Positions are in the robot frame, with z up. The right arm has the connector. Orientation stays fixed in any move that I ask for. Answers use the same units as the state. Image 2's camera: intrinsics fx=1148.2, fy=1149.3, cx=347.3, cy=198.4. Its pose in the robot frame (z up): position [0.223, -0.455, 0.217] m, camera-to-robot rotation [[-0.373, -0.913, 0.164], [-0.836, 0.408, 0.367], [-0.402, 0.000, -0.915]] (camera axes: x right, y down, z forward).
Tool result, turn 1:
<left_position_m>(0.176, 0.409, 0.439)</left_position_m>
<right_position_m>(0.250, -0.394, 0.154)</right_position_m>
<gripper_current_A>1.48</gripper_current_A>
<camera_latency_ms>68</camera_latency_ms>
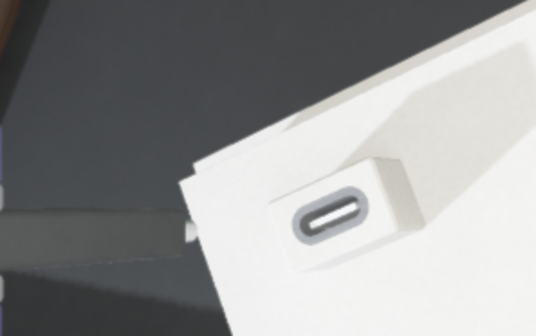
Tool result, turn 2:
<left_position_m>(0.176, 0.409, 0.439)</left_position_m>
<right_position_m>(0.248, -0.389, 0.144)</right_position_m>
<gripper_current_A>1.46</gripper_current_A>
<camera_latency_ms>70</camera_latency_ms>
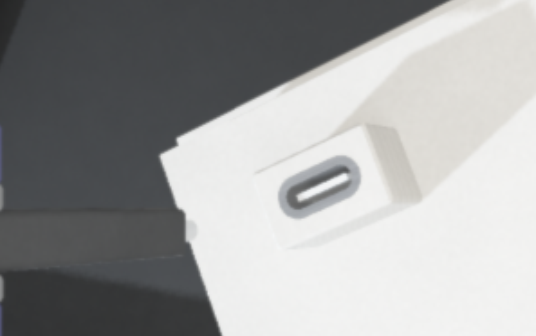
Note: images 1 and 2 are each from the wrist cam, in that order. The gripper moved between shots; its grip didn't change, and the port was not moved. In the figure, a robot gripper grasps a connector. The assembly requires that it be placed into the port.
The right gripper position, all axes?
(0.248, -0.389, 0.144)

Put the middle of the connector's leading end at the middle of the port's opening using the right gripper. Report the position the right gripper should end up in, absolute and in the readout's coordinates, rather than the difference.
(0.246, -0.405, 0.136)

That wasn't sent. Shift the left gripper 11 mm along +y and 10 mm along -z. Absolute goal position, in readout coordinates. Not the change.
(0.176, 0.420, 0.429)

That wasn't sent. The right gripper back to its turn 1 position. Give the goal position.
(0.250, -0.394, 0.154)
